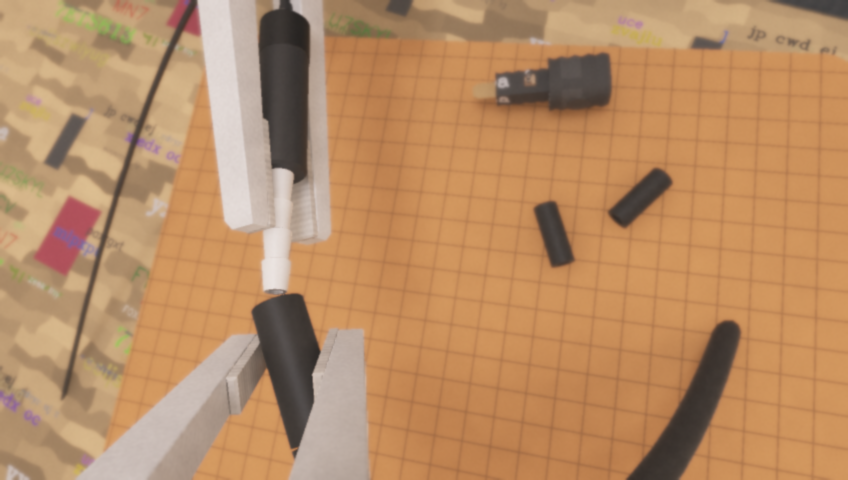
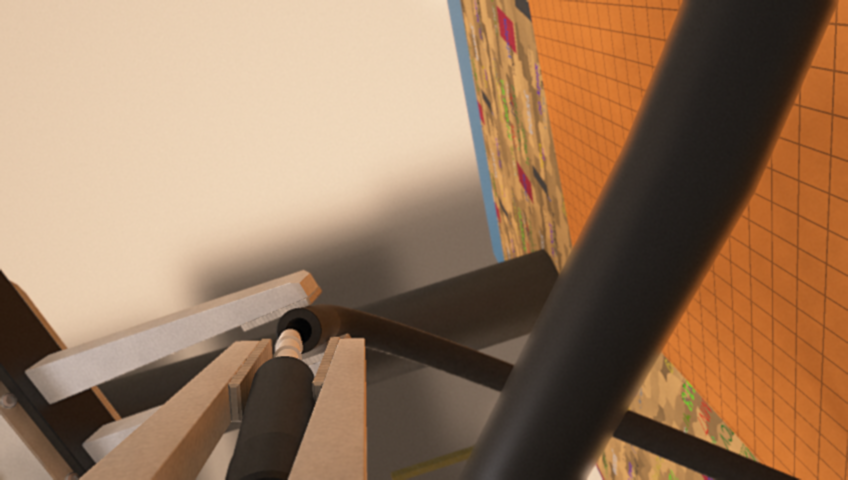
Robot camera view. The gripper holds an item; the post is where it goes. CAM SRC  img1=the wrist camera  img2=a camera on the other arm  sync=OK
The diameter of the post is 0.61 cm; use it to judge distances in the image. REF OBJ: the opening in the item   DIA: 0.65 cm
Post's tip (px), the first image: (275, 291)
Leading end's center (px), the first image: (277, 303)
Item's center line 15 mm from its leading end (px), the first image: (297, 371)
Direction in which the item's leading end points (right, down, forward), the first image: [-0.35, -0.89, 0.28]
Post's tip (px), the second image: (290, 338)
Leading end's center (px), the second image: (298, 330)
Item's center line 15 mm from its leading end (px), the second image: (311, 326)
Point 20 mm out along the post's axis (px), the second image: (293, 314)
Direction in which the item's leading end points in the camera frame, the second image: [-0.03, -0.08, -1.00]
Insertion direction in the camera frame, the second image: [0.17, 0.16, -0.97]
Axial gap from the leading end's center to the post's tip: 1.8 mm
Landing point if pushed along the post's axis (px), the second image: (298, 333)
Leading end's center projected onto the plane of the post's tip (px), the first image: (277, 294)

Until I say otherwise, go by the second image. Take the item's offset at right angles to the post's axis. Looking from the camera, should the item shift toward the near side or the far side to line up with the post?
Far side

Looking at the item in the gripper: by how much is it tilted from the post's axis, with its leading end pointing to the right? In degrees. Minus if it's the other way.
-13

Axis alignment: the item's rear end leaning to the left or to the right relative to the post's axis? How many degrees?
13 degrees right

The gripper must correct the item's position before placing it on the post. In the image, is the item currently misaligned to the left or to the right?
To the right

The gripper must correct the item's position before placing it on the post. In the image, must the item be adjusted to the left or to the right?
To the left

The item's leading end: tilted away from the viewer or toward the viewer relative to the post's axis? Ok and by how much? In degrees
13 degrees toward

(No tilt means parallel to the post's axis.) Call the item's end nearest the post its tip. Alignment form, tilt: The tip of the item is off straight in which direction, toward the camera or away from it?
The tip is off straight by 13° toward the camera.
